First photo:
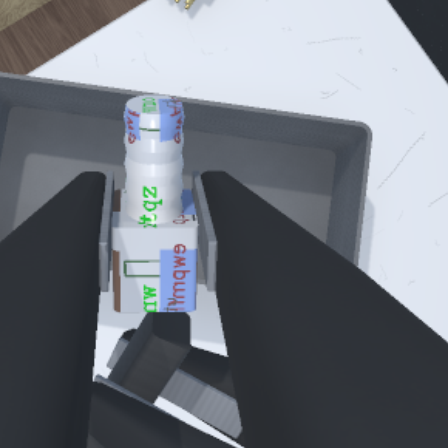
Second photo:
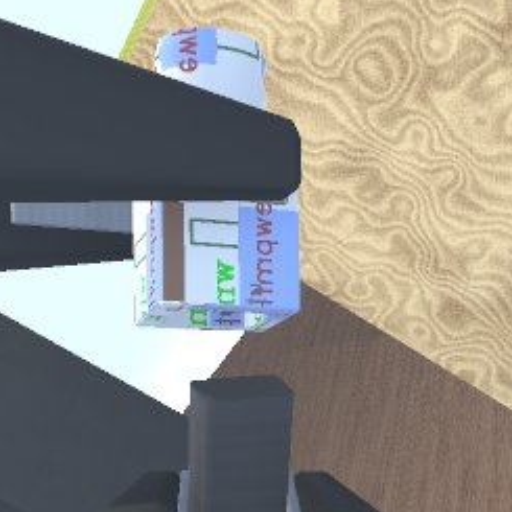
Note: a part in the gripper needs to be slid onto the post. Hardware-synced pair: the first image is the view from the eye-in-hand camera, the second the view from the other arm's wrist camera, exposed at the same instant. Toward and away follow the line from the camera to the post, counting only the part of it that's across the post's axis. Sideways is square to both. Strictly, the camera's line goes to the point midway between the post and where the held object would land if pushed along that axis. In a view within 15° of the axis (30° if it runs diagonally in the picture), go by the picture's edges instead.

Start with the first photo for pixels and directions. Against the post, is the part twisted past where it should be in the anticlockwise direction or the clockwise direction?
anticlockwise
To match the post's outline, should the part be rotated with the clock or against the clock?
with
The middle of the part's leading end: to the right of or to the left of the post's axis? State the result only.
left
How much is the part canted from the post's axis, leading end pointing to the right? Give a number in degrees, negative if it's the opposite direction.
+27
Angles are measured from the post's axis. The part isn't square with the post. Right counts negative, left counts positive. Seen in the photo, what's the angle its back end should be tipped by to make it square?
-27°
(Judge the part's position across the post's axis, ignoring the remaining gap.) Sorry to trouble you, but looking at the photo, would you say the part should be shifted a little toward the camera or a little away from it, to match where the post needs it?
away
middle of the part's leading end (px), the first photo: (153,287)
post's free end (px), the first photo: (171,324)
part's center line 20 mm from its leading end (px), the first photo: (153,208)
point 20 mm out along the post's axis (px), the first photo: (211,261)
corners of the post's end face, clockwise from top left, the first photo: (153,298), (190,314), (191,351), (151,334)
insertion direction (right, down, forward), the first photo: [-0.44, 0.80, 0.41]
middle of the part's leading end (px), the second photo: (214,318)
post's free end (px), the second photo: (241,387)
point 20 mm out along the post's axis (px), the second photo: (246,256)
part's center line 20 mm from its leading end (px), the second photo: (212,193)
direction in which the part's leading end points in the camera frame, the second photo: [0.02, 1.00, -0.04]
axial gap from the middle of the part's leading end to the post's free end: 8 mm
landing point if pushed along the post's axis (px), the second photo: (213,370)
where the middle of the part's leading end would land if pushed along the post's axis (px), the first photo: (137,314)
